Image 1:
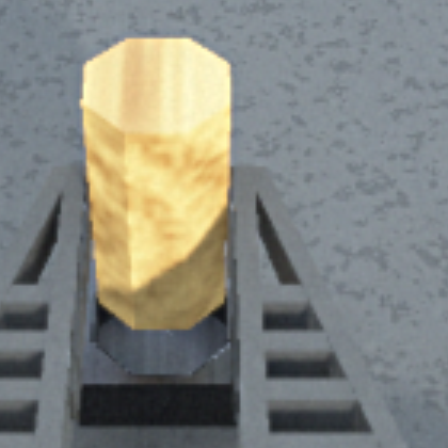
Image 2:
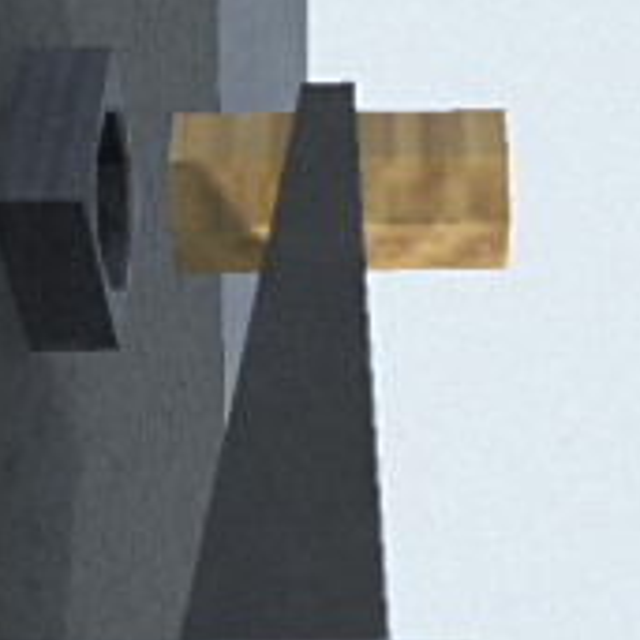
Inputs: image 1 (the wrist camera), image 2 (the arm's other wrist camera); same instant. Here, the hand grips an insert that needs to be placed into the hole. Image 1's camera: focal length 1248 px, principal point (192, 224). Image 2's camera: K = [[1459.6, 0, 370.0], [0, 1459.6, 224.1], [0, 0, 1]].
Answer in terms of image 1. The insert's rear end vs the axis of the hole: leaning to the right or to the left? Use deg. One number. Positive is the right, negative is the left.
0
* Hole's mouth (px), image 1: (162, 317)
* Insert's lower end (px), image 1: (162, 281)
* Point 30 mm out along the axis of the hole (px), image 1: (157, 128)
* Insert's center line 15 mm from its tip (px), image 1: (159, 189)
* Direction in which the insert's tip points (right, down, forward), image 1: [0.00, 0.69, 0.72]
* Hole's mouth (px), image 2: (116, 198)
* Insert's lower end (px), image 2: (181, 194)
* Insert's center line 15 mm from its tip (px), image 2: (343, 191)
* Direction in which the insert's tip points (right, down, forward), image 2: [-1.00, 0.02, 0.02]
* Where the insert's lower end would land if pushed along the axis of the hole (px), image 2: (116, 195)
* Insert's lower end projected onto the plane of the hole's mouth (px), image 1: (162, 314)
